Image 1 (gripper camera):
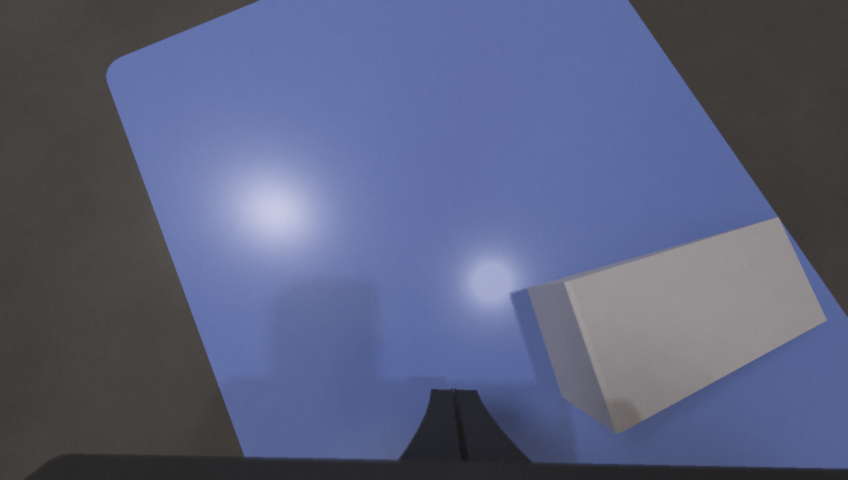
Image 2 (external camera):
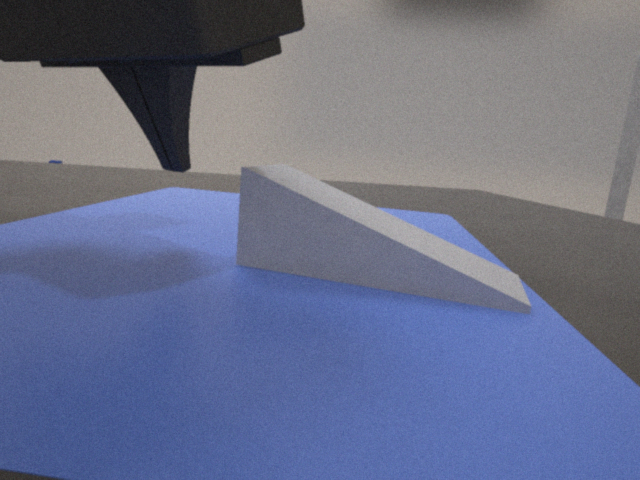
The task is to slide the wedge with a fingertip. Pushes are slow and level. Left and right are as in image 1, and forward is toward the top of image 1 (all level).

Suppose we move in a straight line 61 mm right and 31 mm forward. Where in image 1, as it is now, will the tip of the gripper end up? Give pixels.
(633, 297)

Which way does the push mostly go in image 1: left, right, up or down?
right

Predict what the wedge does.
It slides, and turns clockwise by about 10° (seen from above).

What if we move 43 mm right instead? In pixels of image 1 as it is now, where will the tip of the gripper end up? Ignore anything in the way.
(587, 395)

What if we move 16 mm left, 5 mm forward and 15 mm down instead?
(405, 370)
